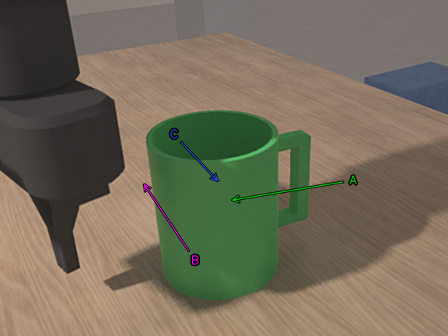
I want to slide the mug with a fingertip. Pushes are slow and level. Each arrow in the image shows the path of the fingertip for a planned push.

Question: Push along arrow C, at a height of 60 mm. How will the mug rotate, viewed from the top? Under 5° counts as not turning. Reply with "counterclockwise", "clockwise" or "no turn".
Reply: no turn
